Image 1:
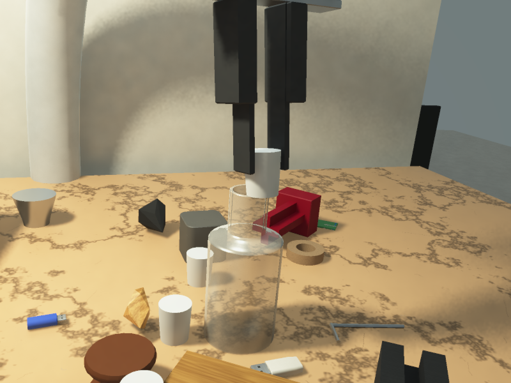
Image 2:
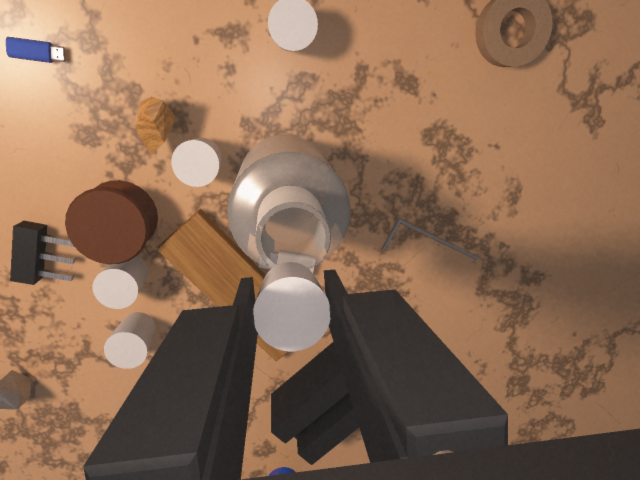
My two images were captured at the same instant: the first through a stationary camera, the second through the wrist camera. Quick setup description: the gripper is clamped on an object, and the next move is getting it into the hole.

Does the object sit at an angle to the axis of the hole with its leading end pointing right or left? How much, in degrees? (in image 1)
right, 5°
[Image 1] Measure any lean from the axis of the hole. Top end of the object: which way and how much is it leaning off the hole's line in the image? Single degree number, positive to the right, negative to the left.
-5°
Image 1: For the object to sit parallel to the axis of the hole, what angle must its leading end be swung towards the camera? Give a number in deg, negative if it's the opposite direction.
-6
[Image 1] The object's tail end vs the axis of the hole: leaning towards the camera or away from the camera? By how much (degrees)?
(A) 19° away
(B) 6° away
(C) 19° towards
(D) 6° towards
B
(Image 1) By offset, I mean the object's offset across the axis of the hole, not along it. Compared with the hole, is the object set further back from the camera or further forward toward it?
Further forward
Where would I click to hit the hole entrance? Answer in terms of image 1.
[249, 190]
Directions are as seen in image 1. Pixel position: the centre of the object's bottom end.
[262, 194]
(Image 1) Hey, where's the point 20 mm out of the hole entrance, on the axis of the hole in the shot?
[251, 164]
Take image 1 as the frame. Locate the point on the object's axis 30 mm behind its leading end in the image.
[262, 152]
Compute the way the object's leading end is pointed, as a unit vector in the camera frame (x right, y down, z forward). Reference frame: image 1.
[0.01, 0.98, 0.21]
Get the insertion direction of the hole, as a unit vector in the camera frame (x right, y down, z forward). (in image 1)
[-0.07, 0.94, 0.32]
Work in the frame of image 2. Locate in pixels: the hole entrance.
[293, 238]
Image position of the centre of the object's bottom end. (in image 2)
[289, 289]
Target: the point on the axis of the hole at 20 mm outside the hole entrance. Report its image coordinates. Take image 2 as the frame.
[295, 255]
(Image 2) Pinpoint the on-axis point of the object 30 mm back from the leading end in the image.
[292, 313]
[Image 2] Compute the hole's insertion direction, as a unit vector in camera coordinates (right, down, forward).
[-0.10, -0.31, 0.94]
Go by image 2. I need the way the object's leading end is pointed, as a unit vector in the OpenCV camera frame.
[-0.09, -0.18, 0.98]
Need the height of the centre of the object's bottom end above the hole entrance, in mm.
3 mm
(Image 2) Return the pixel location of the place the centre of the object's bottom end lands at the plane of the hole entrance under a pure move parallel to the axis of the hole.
[289, 286]
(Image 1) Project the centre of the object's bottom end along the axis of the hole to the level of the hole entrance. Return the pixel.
[262, 199]
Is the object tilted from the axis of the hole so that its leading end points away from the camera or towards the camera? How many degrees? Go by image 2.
away, 8°
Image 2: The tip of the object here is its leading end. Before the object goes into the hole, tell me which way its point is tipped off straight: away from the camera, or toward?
Away
